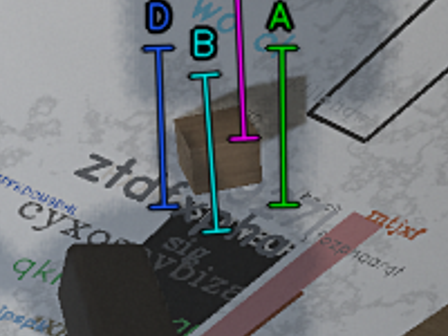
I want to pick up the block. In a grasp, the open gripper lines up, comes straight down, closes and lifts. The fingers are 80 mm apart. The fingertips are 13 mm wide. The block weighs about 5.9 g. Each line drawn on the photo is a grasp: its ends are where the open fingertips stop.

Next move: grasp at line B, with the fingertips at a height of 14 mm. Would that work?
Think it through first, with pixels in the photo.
Open fingertips: (204, 75) and (216, 231)
Way in: clear.
The fingers overlap it by 3 mm from their tips.
Width at the pads: 23 mm
Once gripped, the pads press on it head-on.
Weight: about 5.9 g
Center of mass: (217, 150), 4 mm horizontally from the middle of where it's gripped
The pads can hold that.
Answer: Yes.
